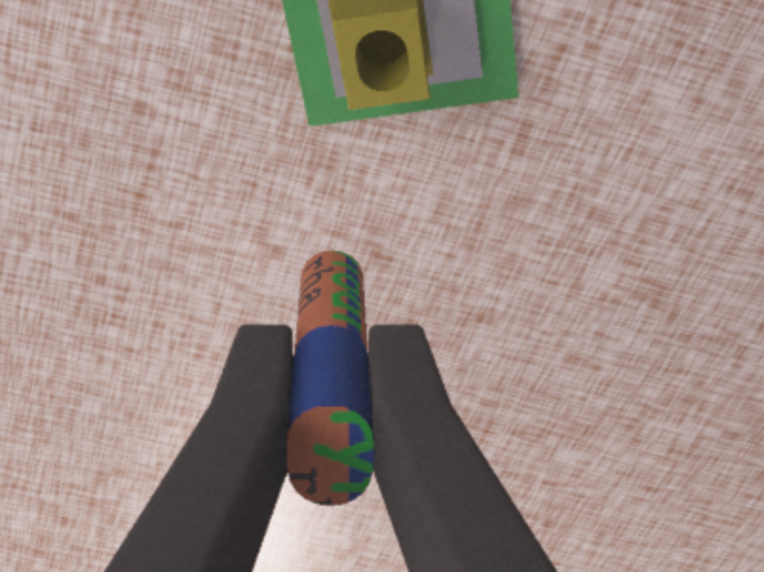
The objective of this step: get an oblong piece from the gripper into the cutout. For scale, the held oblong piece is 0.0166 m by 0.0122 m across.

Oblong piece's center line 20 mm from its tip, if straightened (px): (328, 366)
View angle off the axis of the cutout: 26°
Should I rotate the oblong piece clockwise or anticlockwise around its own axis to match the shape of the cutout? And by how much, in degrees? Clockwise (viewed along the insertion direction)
10° anticlockwise
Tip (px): (332, 289)
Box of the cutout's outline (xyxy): [354, 30, 409, 91]
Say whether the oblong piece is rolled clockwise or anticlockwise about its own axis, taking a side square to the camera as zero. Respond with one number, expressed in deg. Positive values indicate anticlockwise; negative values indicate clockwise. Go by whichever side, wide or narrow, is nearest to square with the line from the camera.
1
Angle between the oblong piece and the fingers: 0°
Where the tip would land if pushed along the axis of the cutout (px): (340, 85)
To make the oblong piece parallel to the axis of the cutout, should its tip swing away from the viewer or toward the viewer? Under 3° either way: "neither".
Toward
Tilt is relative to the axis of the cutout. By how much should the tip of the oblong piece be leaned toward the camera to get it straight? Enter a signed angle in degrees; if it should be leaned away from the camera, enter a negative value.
12°
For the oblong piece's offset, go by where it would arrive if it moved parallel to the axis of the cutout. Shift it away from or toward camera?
Toward
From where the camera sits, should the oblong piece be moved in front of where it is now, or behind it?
in front
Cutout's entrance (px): (382, 61)
